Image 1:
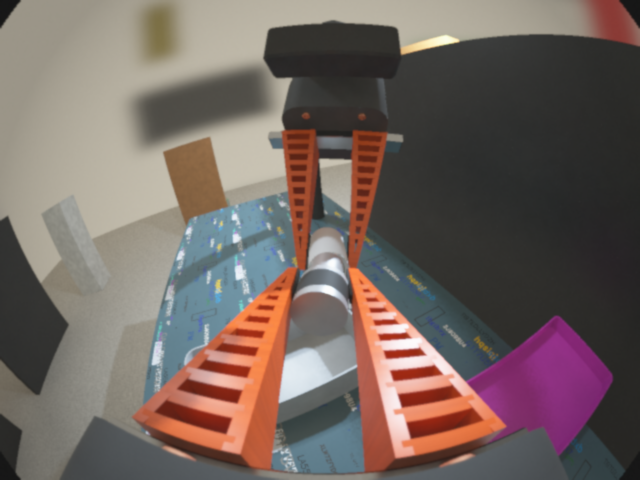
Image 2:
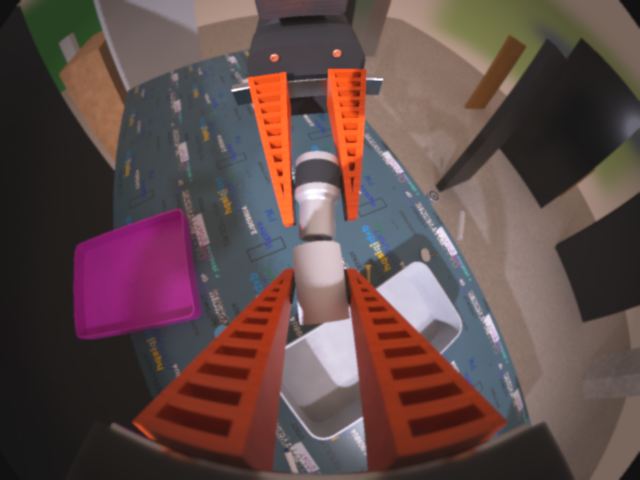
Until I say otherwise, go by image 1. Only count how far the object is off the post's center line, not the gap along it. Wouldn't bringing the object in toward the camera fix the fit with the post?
Yes

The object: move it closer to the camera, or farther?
Closer

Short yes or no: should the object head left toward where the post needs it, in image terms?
Yes

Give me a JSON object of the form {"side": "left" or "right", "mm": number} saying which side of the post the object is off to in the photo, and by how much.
{"side": "right", "mm": 1}

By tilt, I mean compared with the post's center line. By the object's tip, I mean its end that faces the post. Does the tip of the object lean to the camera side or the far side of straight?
It leans to the far side, by 2.5°.

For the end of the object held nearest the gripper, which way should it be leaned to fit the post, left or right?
right

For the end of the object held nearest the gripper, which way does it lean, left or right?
left

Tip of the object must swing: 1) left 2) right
1
